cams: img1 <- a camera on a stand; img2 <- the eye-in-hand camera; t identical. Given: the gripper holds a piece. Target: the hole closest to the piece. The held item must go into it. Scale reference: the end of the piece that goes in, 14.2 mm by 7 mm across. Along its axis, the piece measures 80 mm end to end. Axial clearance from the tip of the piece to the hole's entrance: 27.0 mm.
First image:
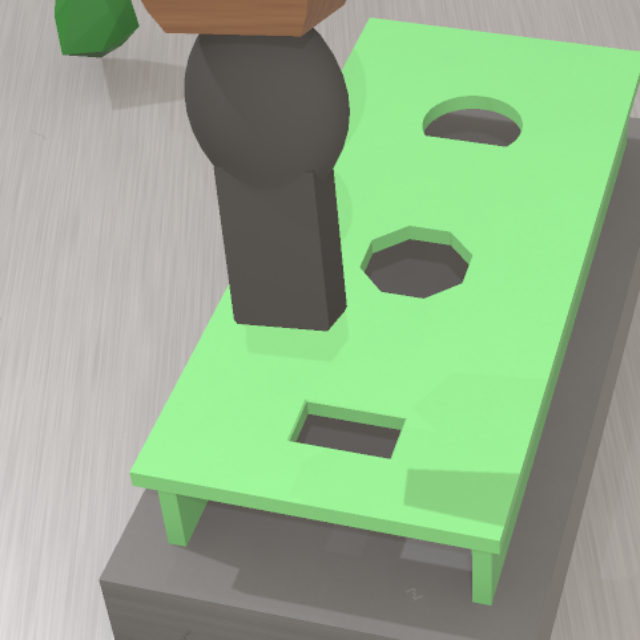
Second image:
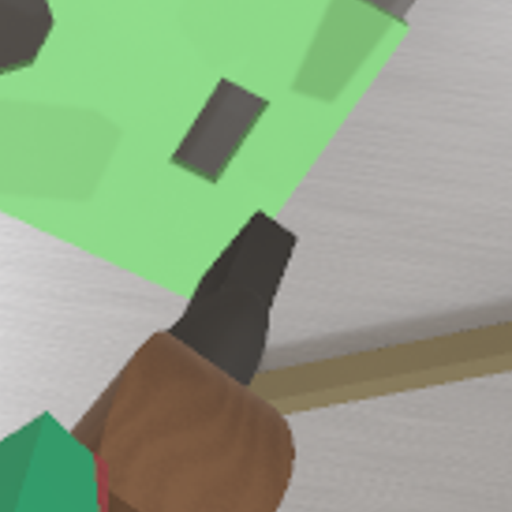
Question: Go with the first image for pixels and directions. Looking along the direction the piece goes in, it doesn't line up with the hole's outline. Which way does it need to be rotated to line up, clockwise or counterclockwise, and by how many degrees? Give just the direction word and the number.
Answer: counterclockwise 3
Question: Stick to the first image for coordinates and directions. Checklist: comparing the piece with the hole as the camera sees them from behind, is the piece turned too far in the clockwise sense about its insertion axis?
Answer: Yes
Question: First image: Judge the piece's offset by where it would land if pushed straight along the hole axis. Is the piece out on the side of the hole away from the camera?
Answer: No
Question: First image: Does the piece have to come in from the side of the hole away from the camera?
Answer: No
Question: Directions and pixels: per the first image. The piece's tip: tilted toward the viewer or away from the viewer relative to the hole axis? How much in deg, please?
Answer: 18° toward
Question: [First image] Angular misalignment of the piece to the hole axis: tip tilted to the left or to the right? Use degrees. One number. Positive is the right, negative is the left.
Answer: 1
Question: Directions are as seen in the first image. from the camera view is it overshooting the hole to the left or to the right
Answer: to the left
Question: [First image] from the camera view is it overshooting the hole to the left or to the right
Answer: to the left
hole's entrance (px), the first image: [347, 428]
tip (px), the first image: [291, 317]
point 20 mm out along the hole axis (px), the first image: [339, 333]
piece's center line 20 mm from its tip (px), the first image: [275, 183]
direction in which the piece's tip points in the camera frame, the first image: [0.06, 0.89, 0.46]
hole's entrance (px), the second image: [218, 132]
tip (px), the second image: [249, 255]
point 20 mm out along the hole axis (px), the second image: [230, 189]
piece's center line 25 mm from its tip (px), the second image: [210, 343]
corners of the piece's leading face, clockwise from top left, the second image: [258, 209], [296, 236], [241, 299], [205, 273]
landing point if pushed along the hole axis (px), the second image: [232, 172]
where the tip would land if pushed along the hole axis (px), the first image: [305, 449]
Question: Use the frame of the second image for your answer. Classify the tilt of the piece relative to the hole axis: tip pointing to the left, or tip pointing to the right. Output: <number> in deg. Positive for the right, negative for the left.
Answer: 17
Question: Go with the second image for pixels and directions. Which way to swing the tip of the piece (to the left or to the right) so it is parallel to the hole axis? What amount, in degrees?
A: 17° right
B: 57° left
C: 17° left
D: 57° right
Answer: C
